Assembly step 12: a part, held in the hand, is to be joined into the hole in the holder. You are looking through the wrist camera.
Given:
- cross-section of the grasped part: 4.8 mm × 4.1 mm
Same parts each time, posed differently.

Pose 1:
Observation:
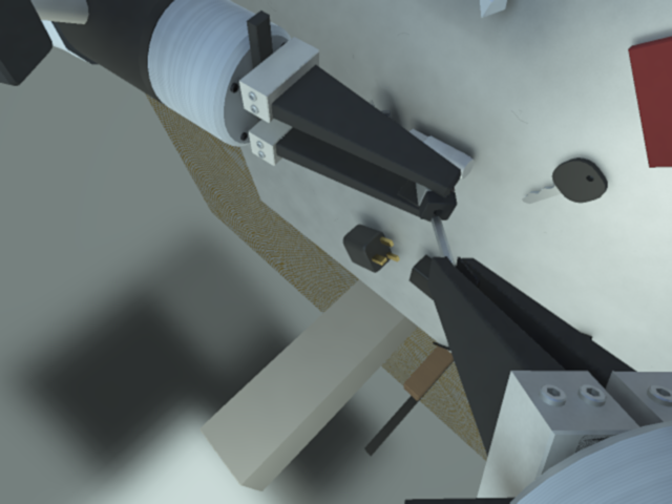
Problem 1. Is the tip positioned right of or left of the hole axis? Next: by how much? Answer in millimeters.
left, 1.7 mm
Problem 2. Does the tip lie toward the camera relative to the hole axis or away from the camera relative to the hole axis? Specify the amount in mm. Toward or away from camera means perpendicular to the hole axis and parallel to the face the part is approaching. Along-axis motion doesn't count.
away, 3.9 mm
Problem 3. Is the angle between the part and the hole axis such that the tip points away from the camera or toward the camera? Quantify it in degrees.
away, 12.8 deg
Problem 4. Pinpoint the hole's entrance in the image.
x=438, y=212
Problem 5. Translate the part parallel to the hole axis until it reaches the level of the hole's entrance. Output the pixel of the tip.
x=435, y=216

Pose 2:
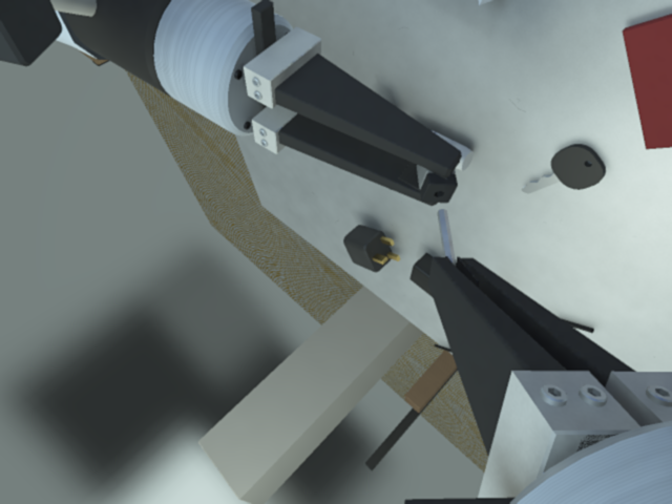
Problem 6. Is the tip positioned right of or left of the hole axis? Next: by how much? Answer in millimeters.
0.0 mm
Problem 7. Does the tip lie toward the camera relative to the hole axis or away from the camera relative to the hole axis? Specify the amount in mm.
0.0 mm
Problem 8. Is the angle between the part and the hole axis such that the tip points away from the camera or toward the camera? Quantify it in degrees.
0.0 deg
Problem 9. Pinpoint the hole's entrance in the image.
x=439, y=194
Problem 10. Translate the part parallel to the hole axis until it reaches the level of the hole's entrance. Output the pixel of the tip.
x=439, y=194

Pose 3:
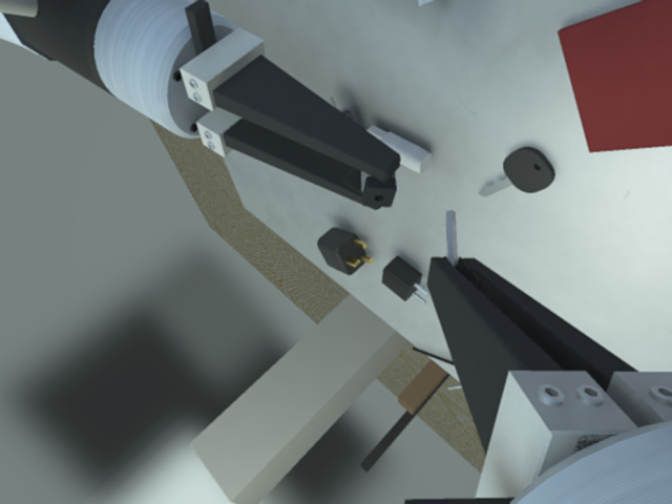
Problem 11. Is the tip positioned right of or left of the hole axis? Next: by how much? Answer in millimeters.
right, 32.0 mm
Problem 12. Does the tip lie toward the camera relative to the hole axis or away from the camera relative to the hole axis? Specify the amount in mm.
away, 10.8 mm
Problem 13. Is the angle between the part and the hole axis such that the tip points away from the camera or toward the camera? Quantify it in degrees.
away, 2.7 deg
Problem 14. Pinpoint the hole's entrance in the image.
x=379, y=198
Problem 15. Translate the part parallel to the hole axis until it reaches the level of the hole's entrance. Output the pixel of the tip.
x=448, y=201

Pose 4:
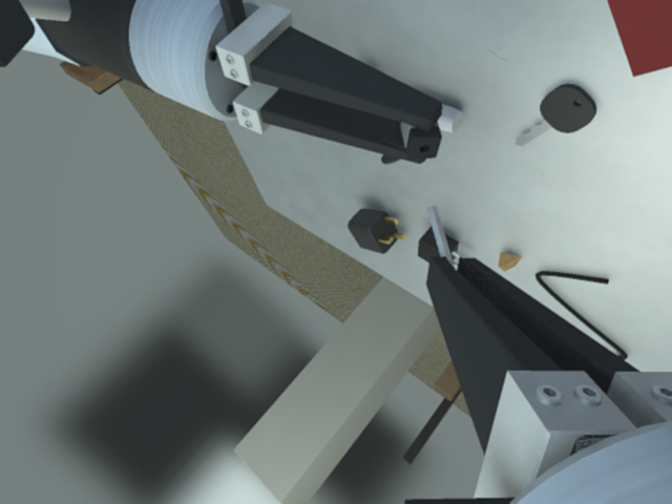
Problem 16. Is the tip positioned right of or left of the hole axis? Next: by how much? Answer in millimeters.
left, 3.4 mm
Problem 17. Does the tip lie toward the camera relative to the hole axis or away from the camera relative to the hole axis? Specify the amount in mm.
away, 7.5 mm
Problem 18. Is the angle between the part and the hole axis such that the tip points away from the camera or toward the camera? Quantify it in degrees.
toward, 10.9 deg
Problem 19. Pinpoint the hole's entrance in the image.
x=424, y=148
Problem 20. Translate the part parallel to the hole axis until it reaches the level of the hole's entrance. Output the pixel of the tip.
x=420, y=160

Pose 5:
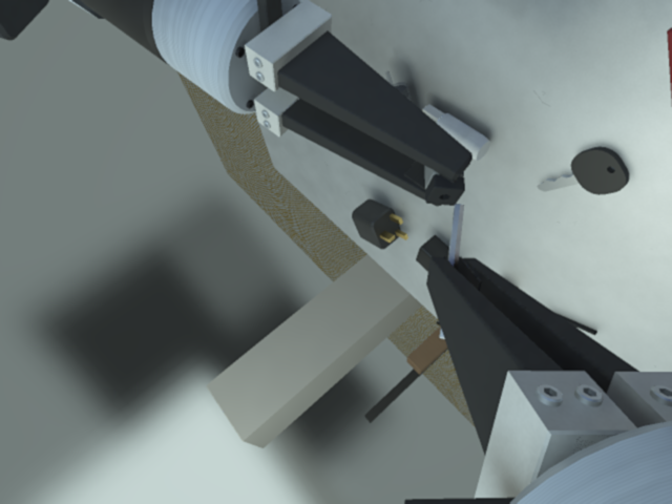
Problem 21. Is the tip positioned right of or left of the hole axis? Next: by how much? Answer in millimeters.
right, 6.1 mm
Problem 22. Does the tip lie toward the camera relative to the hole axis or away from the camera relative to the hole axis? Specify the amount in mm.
away, 1.9 mm
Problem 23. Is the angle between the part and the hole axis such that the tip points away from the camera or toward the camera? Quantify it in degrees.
toward, 7.2 deg
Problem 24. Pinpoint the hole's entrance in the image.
x=444, y=197
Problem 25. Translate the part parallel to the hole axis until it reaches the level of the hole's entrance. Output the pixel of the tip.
x=458, y=198
